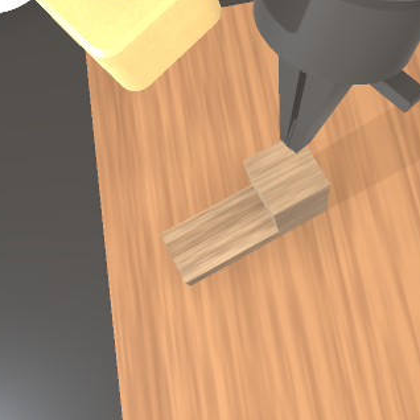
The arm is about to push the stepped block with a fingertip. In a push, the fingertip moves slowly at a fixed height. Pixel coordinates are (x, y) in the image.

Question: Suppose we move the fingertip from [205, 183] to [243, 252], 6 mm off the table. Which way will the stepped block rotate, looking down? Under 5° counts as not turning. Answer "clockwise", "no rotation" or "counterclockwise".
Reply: counterclockwise

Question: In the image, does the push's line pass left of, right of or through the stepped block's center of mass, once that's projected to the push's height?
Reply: Left of it

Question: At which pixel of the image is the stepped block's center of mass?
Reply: [266, 203]
